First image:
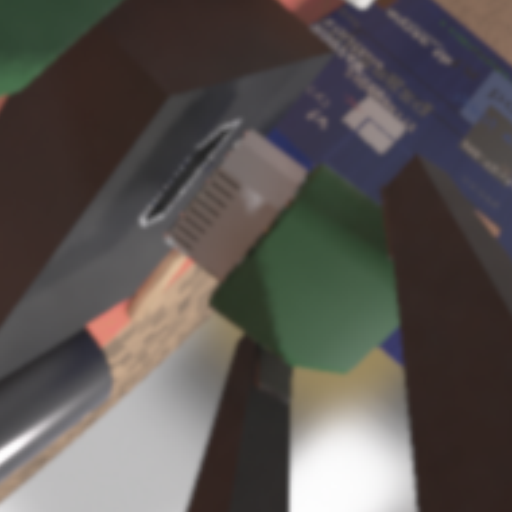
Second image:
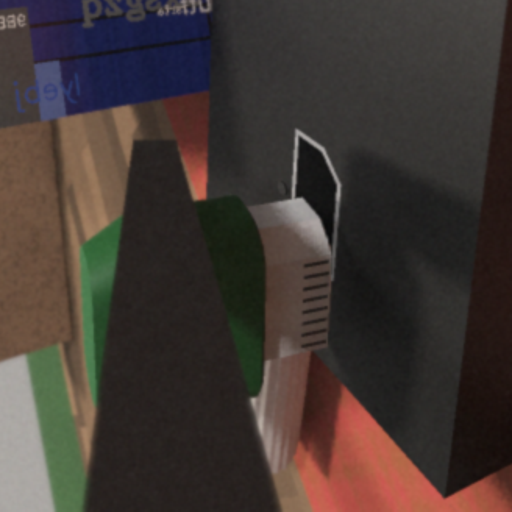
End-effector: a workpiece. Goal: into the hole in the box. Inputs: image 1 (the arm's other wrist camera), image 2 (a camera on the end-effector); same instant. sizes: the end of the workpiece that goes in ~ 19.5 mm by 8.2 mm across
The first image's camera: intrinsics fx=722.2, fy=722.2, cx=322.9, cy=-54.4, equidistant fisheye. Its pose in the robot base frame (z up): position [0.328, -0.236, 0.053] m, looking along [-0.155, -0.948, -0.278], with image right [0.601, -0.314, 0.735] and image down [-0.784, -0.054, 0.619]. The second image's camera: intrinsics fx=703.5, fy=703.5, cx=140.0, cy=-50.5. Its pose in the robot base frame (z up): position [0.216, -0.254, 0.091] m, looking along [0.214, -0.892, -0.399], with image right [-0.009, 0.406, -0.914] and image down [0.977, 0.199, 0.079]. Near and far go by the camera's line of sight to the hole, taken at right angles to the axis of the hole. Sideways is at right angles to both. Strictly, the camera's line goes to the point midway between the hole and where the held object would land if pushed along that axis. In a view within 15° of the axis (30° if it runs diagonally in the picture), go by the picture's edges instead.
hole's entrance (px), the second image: [313, 213]
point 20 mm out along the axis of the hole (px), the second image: [189, 248]
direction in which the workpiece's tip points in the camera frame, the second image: [0.97, -0.07, 0.23]
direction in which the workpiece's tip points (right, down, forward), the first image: [-0.80, -0.59, 0.11]
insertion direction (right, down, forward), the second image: [0.91, -0.08, 0.40]
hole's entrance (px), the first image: [184, 177]
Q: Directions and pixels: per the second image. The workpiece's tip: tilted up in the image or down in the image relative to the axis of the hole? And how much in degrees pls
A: down, 5.3°
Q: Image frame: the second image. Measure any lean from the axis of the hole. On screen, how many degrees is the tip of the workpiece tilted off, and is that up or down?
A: 5.3°, down
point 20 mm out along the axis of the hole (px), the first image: [284, 273]
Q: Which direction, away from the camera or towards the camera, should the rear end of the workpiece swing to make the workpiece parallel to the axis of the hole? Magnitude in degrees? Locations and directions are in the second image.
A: towards, 8.7°
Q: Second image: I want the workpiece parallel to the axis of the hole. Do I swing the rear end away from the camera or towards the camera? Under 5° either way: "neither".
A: towards
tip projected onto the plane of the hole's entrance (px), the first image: [177, 165]
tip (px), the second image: [315, 280]
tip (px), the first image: [201, 189]
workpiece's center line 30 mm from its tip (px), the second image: [93, 324]
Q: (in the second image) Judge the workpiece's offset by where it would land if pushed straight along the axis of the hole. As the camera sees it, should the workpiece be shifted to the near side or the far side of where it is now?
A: the far side
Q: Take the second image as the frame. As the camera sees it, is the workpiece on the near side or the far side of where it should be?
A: the near side
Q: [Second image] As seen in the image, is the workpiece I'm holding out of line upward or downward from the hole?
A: downward
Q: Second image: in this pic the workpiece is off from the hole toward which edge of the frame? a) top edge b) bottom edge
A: b
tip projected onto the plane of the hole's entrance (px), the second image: [343, 271]
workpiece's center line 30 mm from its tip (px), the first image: [381, 320]
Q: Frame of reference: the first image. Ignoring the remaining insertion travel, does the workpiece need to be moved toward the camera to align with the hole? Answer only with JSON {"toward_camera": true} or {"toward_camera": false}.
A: {"toward_camera": false}
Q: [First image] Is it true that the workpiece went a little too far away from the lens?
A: No
